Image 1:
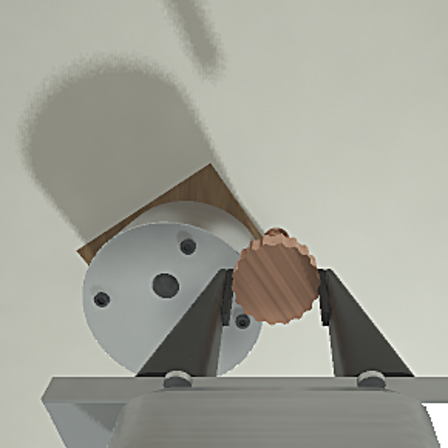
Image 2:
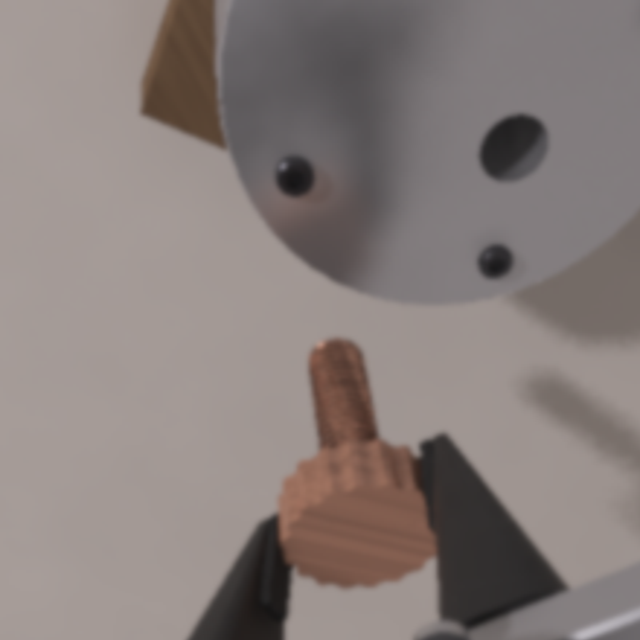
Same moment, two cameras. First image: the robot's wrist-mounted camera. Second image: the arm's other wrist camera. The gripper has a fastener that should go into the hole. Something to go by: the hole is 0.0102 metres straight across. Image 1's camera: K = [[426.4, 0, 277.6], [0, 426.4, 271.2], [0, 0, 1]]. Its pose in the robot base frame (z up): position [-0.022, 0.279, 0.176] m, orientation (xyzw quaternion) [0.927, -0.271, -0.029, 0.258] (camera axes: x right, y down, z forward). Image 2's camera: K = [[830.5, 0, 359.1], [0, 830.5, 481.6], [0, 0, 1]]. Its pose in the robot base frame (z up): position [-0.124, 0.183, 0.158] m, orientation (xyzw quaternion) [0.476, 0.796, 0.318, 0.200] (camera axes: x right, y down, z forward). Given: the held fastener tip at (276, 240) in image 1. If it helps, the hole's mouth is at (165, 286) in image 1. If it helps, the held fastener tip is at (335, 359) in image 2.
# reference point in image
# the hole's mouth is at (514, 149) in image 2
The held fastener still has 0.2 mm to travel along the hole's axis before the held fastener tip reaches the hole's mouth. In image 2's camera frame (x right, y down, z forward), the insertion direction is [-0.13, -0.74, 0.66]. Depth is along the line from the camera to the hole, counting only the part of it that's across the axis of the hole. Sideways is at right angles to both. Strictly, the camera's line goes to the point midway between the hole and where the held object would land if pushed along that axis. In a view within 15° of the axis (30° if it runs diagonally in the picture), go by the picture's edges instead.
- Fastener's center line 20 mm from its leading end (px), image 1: (276, 260)
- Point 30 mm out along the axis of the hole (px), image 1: (141, 325)
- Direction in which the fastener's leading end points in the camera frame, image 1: [0.00, -0.37, 0.93]
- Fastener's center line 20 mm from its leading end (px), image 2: (349, 440)
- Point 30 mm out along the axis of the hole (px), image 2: (576, 268)
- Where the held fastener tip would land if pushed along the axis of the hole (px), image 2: (335, 358)
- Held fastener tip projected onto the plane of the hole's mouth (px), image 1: (276, 240)
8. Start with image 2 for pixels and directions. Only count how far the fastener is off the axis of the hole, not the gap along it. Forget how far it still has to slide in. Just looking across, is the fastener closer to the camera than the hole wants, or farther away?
farther away
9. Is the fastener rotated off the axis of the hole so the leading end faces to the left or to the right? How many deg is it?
0°
